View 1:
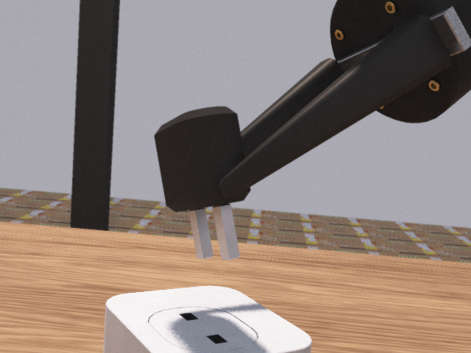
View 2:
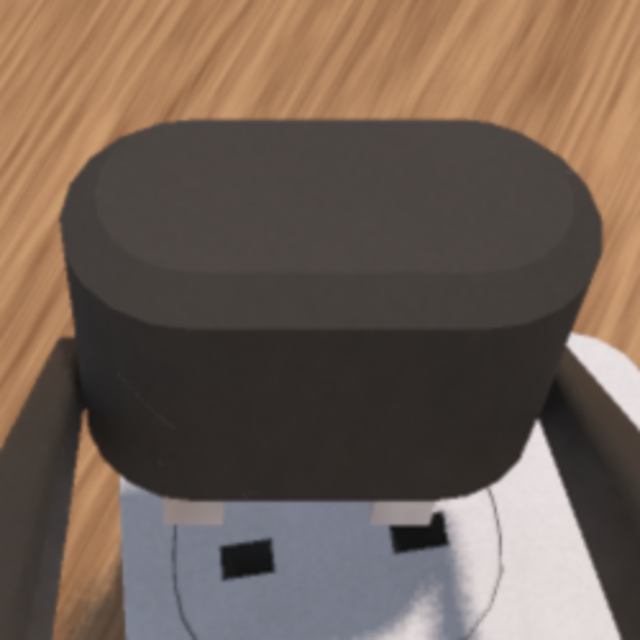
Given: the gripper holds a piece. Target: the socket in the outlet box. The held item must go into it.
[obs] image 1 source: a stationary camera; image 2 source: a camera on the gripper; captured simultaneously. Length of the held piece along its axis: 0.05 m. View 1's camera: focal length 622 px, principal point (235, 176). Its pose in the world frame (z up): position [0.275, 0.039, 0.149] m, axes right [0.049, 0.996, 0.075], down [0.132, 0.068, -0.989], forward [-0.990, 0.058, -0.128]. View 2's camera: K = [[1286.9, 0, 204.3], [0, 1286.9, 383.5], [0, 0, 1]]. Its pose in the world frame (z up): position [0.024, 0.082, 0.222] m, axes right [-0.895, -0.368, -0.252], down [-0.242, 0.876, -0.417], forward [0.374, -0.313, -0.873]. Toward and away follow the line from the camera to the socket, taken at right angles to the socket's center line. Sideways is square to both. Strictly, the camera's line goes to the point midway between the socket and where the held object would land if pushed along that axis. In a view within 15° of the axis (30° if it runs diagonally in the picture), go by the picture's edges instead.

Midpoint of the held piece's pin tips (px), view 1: (217, 258)
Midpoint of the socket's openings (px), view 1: (202, 327)
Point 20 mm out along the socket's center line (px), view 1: (206, 271)
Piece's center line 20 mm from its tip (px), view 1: (207, 201)
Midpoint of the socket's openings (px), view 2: (331, 546)
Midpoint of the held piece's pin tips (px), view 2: (295, 510)
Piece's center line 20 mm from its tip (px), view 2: (307, 408)
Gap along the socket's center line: 25 mm
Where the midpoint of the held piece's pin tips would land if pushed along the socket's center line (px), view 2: (333, 575)
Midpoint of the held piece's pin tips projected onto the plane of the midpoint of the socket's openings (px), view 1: (212, 326)
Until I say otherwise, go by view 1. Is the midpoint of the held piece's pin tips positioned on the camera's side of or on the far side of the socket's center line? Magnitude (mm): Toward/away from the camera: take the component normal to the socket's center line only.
2 mm to the far side
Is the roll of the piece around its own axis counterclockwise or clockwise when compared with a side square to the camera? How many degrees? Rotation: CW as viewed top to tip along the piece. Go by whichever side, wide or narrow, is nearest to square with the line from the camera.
23° counterclockwise
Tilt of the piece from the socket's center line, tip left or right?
Right
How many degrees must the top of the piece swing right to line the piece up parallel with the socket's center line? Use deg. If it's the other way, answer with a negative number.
14
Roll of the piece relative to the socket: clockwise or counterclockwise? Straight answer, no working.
Clockwise
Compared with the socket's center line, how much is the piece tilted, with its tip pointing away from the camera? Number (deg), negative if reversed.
-10
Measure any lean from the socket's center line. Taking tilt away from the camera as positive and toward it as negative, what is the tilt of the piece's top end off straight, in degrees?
+10°
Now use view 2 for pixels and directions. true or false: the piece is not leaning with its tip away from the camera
true
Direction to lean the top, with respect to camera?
Toward the camera.
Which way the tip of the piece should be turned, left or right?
It should be turned to the right.
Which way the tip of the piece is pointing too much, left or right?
It points too much to the left.
